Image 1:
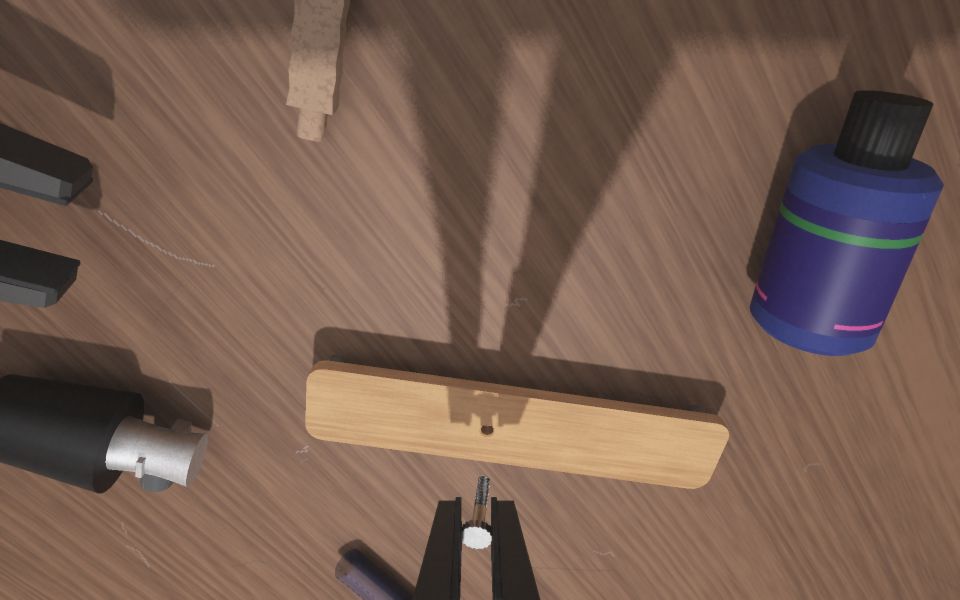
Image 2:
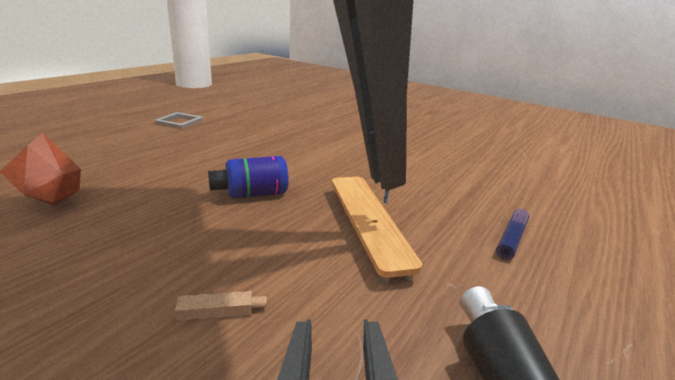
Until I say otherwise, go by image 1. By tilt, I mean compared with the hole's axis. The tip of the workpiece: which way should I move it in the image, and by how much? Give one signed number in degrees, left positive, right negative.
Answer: 4.8°

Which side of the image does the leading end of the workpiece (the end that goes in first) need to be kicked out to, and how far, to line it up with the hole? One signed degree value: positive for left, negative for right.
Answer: 4.8°

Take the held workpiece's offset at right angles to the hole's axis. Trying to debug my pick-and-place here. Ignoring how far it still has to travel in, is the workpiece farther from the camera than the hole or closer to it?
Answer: Farther

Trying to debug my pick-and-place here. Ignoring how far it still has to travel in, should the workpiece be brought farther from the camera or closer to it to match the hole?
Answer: Closer

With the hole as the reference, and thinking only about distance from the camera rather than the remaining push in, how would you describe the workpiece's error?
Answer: Further from the camera than the target
